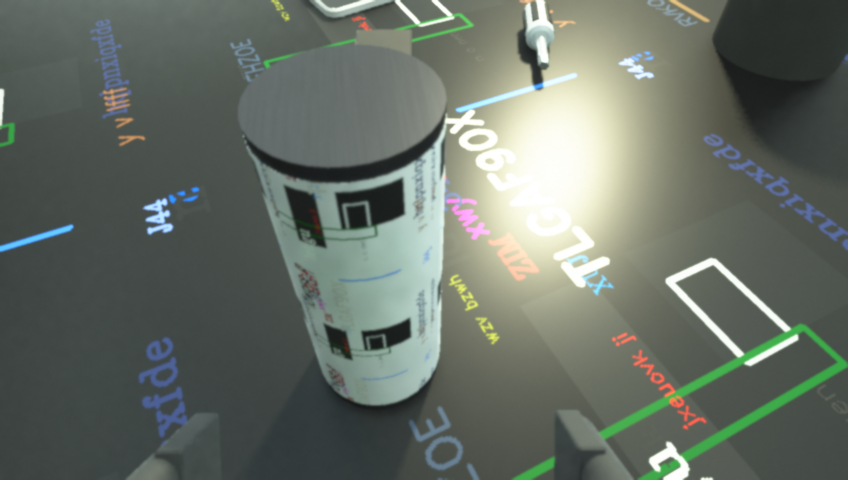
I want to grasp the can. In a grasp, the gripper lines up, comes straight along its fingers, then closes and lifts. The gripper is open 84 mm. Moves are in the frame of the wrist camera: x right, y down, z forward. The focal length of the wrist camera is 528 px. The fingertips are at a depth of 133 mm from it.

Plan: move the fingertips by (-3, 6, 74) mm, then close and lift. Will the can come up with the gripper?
No.

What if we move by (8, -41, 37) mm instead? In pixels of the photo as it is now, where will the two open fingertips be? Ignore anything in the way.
(291, 277) and (551, 275)

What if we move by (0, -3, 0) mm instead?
(221, 437) and (553, 434)

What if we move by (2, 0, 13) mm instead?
(247, 432) and (551, 429)
